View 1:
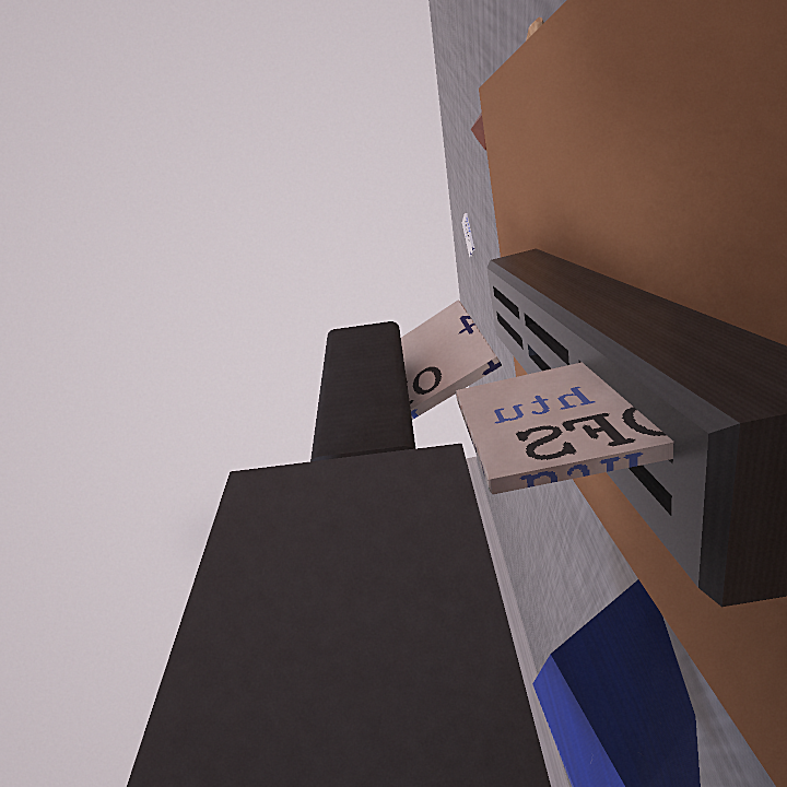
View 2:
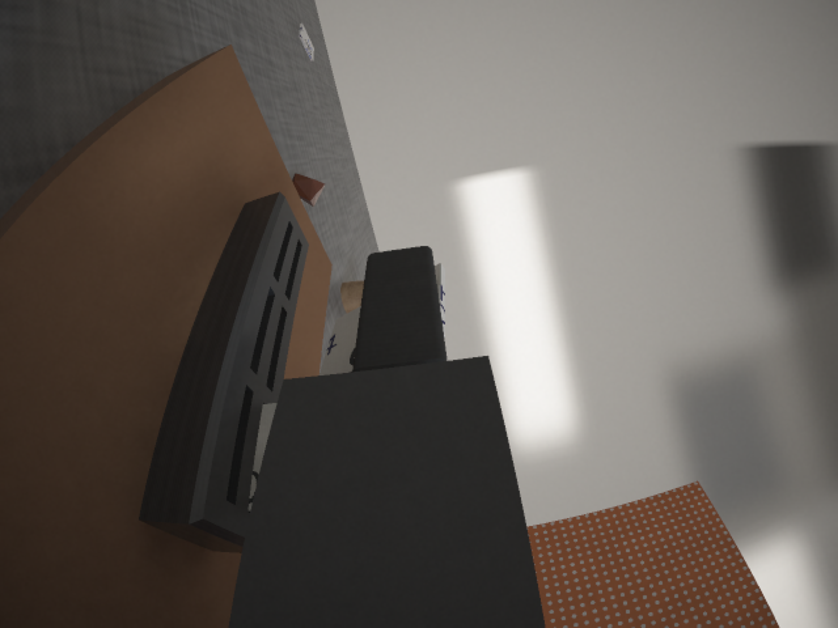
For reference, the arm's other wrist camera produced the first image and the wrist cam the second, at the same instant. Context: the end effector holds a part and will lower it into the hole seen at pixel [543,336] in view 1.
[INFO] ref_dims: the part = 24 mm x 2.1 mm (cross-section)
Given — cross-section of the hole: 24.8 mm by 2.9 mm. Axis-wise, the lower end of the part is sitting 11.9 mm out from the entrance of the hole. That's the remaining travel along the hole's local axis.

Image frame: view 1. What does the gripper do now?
Swing the part's tail end 20 deg toward the top of the picture and 7 deg nearer to the camera, pivoting on its leading end. Turn it 11 deg anticlockwise, as seen from its tail end. Move the part 4.1 mm toward the bottom of the picture and 2.9 mm further from the camera. Then slide it straight in.
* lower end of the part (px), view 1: [478, 328]
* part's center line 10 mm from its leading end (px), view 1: [431, 358]
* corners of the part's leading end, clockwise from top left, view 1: [458, 299], [497, 356], [502, 365], [463, 307]
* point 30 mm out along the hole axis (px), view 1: [387, 372]
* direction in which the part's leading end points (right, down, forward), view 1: [0.82, -0.52, -0.24]
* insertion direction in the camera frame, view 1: [0.97, -0.22, -0.10]
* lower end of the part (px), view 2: [328, 353]
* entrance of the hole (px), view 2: [277, 346]
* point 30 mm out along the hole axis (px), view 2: [396, 322]
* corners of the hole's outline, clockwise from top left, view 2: [282, 305], [287, 312], [272, 392], [266, 385]
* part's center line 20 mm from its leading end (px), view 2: [395, 319]
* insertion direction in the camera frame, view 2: [-0.97, 0.19, 0.13]
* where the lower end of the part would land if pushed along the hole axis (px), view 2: [285, 361]
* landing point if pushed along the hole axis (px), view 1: [543, 313]
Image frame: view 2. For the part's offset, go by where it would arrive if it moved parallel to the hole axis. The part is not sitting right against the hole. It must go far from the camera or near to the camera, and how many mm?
Near to the camera, by 2.8 mm.
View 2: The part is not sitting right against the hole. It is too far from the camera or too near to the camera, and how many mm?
Too far from the camera, by 2.8 mm.
